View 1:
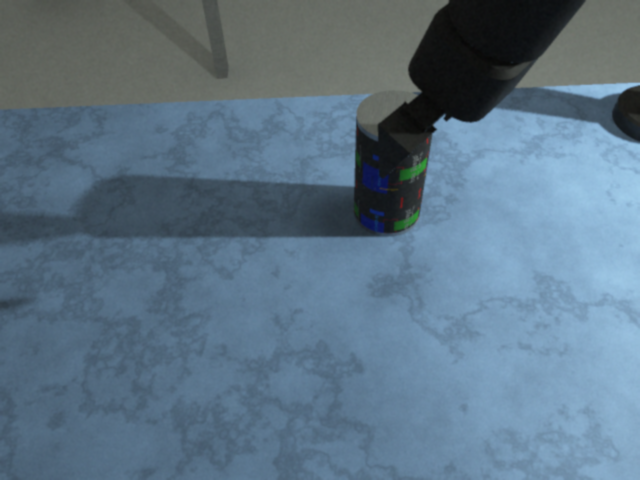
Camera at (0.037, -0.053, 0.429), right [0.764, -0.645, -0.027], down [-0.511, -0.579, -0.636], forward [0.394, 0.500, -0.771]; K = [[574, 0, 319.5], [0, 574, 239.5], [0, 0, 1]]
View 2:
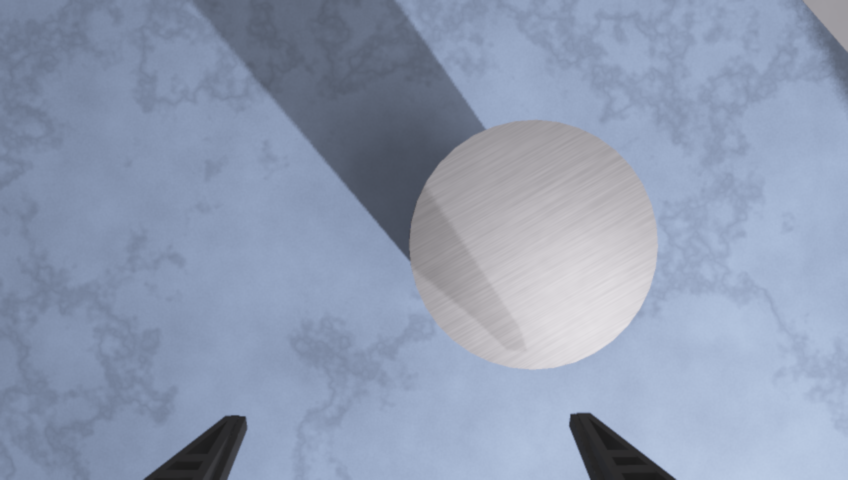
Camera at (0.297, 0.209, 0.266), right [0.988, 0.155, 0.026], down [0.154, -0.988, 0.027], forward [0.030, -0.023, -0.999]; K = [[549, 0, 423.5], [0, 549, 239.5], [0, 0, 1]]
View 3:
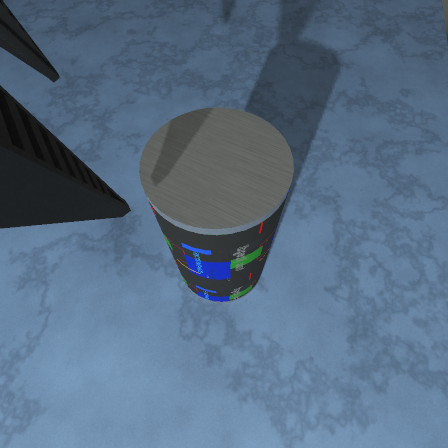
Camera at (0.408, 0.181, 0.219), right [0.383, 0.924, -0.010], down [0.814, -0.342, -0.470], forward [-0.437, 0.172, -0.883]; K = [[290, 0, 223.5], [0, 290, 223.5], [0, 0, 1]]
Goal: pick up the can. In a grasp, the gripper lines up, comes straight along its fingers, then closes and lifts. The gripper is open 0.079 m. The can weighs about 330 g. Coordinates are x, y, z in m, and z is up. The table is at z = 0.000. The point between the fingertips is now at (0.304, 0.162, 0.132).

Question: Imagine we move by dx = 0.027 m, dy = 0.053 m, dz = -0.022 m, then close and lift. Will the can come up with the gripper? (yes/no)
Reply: yes
